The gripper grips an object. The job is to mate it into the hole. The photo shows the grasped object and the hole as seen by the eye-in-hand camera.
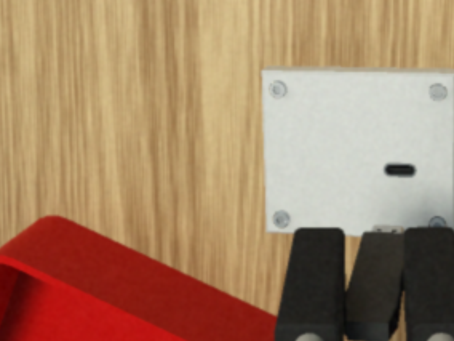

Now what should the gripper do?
It's lined up and straight, so slide it straight in.
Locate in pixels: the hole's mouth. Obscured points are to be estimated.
[399, 170]
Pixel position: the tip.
[388, 229]
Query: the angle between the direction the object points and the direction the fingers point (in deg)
8
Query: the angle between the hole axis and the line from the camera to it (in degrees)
21
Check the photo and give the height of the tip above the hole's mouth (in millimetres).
42.2
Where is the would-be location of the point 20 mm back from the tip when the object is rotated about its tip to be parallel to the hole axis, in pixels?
[380, 268]
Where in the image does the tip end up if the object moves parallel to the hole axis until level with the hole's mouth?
[400, 170]
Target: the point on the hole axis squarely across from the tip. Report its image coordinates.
[387, 229]
